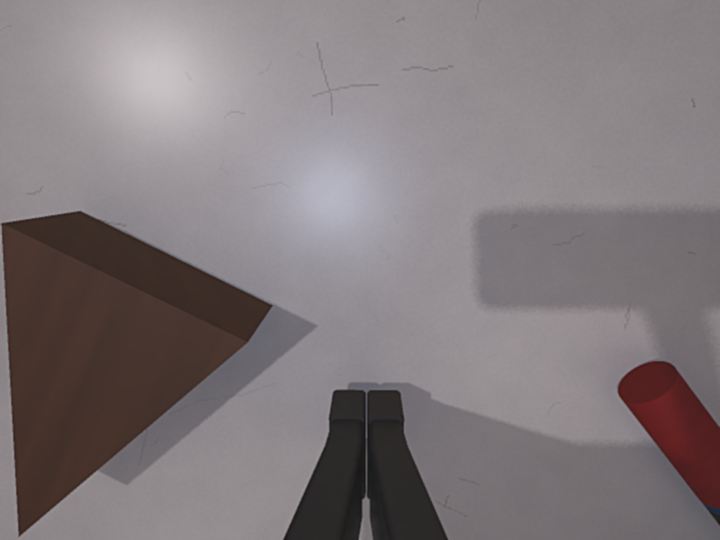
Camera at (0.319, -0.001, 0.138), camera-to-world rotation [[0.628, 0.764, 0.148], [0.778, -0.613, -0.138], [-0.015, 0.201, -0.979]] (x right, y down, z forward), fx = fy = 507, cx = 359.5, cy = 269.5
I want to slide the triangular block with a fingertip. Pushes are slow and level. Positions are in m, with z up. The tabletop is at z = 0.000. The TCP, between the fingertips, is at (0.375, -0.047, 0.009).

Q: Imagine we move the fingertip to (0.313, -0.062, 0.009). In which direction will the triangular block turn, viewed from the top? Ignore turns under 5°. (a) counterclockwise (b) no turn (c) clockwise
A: a
